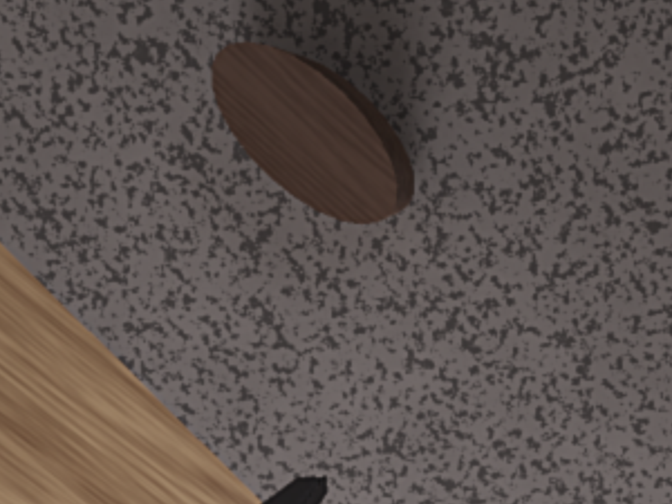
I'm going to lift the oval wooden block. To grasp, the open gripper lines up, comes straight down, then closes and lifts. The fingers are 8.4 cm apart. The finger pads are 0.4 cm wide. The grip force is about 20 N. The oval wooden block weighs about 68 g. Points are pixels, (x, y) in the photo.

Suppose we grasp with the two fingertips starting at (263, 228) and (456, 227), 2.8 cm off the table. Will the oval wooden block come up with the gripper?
No.
